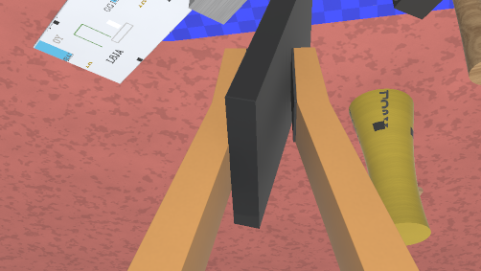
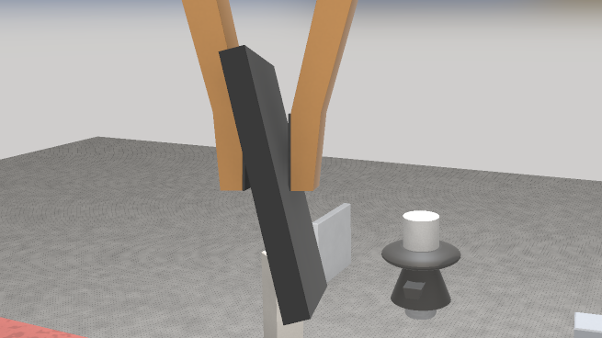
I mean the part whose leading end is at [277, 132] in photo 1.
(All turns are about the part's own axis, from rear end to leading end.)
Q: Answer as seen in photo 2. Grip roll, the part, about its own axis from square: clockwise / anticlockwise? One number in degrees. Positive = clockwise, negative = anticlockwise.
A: -14
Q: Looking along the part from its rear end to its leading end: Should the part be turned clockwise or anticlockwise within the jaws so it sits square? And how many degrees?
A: anticlockwise, 14°
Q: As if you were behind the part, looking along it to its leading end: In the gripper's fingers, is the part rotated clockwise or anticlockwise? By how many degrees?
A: clockwise, 14°
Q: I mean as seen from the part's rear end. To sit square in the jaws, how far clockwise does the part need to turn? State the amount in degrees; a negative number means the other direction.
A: -14
